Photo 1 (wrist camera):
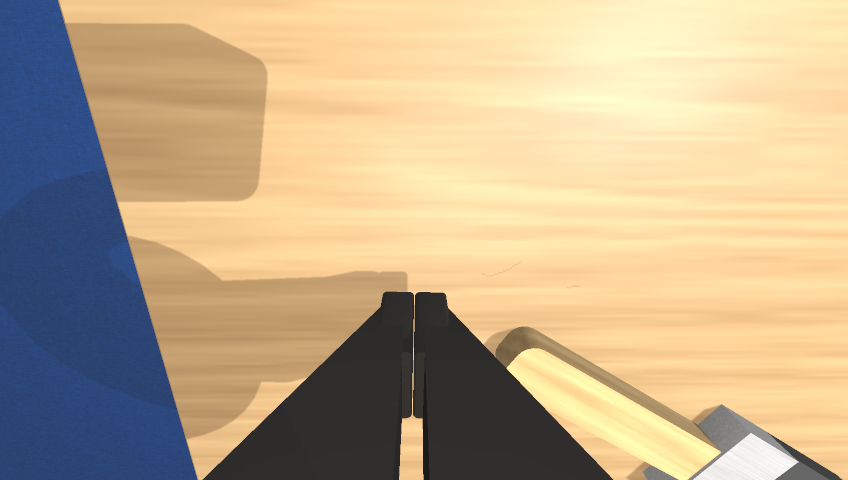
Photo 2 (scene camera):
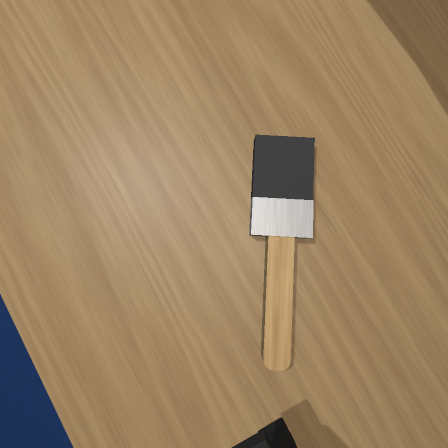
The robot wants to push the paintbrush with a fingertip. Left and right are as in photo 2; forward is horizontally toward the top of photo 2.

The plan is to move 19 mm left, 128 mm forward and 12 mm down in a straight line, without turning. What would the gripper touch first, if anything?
The paintbrush
